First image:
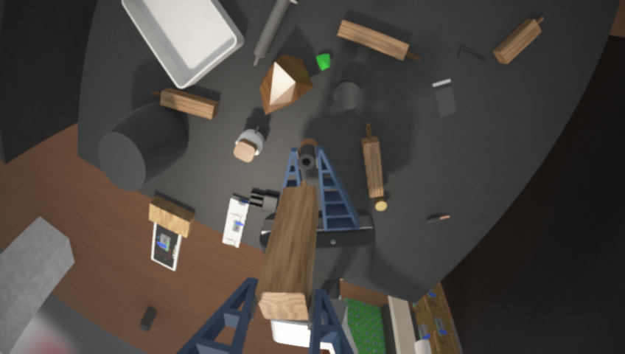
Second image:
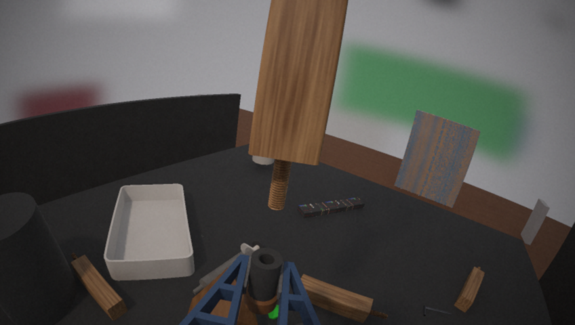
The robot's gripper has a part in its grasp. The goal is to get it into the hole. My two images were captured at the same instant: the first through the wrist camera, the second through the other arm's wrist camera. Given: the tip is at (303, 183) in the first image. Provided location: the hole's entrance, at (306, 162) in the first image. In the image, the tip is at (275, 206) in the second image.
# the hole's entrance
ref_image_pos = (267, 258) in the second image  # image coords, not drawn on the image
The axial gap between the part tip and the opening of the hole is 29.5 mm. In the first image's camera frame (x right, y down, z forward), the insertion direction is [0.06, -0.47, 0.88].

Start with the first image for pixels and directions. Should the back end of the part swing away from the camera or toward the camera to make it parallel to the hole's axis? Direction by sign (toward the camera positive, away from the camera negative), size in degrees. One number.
0
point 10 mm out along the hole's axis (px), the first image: (305, 167)
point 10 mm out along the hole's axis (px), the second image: (269, 241)
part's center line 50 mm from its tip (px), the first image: (296, 227)
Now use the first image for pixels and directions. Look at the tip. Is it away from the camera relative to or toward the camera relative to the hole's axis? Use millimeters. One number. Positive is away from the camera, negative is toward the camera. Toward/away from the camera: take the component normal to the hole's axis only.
+3.2
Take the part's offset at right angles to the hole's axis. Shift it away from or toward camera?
Toward
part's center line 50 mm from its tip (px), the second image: (299, 63)
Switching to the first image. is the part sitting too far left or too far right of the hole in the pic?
too far right
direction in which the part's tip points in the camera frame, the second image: [-0.15, 0.92, 0.36]
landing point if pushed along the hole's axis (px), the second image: (266, 263)
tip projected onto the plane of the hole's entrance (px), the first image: (307, 165)
